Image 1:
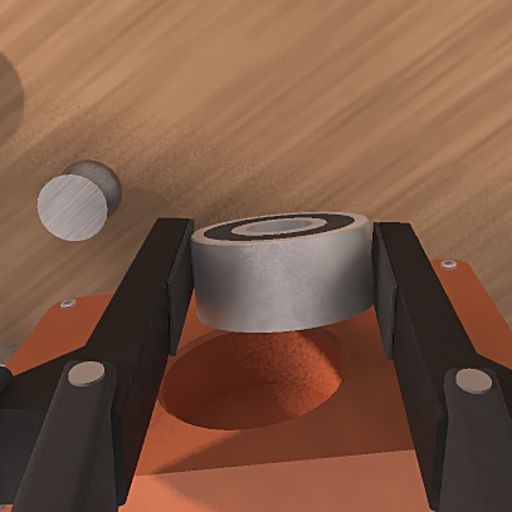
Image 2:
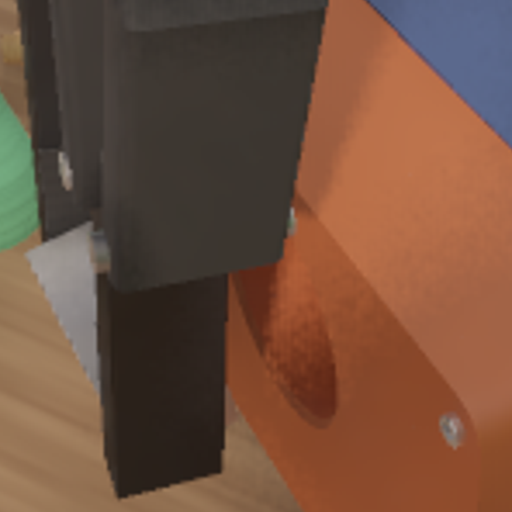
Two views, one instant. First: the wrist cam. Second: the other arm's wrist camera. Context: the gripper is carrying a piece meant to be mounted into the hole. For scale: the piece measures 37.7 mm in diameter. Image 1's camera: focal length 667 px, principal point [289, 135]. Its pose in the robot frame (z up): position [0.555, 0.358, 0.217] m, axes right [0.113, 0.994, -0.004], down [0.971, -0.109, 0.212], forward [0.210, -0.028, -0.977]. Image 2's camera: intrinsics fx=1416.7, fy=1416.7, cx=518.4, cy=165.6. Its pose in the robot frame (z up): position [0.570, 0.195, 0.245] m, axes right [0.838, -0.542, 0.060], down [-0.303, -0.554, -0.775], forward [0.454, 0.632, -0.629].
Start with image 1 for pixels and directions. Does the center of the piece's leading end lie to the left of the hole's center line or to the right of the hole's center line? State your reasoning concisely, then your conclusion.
Leading end at [286, 303], hole at [252, 367]
Gap along the axis ≈ 12.0 mm
Pushed straight in, it lands at [292, 354]
Its miss has a component of 41.2 px to the right
Scale that way ≈ 4.7 px/mm
Offset = 41.2 / 4.7 = 8.8 mm
Answer: Right

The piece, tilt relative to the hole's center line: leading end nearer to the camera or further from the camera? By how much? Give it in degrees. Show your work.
If it were straight, the piece would be seen about 64° from end-on
It's seen about 75° from end-on
Its rear end leans 75 - 64 = 11° further from the camera, so its leading end points nearer to the camera
Answer: Nearer, 11°

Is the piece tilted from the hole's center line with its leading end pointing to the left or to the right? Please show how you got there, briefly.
Leading end at [286, 303]
10 mm back along its center line: [282, 256]
If it were straight, that would be at [281, 259]
The difference has a component of 1.7 px to the right
At about 4.76 px/mm, that's 1.7 / 4.76 = 0.4 mm
Its rear end leans asin(0.4 / 10) = 2° that way, so its leading end points to the left
Answer: Left

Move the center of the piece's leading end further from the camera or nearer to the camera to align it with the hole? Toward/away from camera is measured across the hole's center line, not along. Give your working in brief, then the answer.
Image 1: leading end at [286, 303], hole at [252, 367]
Image 2: leading end at [182, 312], hole at [276, 303]
Let g be the gap along the axis, d the offset away from image 1's camera, and s the offset to the right in image 1
s ≈ 8.8 mm
In image 1 it looks 11.5 mm out along the axis: 0.86 g + 0.51 d - 0.02 s = 11.5
In image 2 it looks -3.9 mm across the axis (down is positive): 0.75 d - 0.66 s = -3.9
Solving: g = 12.1 mm, d = 2.5 mm
Answer: Nearer
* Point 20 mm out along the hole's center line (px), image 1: [240, 279]
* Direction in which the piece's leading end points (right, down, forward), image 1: [0.09, 1.00, 0.02]
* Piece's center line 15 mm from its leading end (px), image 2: [92, 358]
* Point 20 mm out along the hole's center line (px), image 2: [152, 350]
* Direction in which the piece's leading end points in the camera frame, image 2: [0.84, -0.44, 0.31]
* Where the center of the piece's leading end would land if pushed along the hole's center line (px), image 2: [254, 286]

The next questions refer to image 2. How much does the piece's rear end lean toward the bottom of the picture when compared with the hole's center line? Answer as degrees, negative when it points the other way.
7

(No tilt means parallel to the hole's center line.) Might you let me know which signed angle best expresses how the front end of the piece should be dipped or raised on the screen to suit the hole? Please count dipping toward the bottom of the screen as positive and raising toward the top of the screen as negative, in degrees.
+7°

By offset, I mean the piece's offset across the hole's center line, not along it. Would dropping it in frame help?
Yes
